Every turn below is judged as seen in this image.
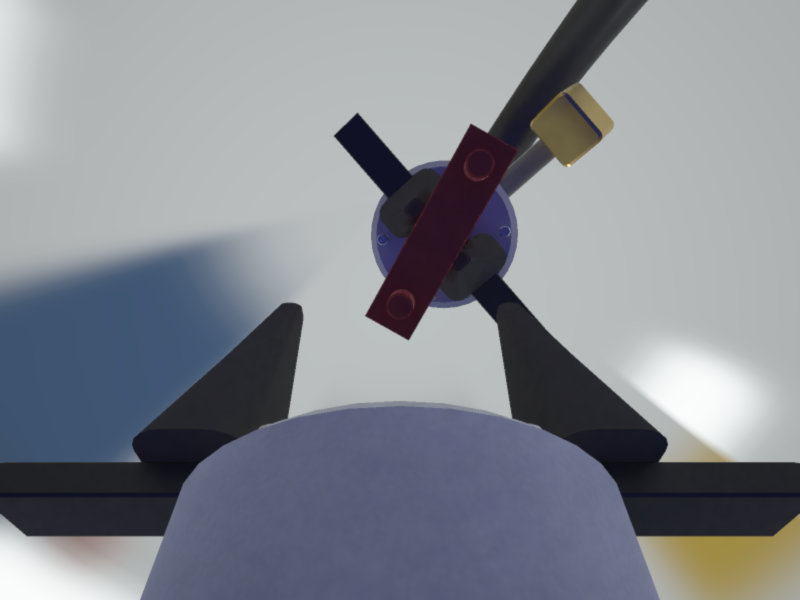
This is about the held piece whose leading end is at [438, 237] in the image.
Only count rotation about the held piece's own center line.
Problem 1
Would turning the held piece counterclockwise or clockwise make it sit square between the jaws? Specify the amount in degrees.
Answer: clockwise, 19 degrees
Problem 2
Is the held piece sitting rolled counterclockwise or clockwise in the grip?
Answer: counterclockwise
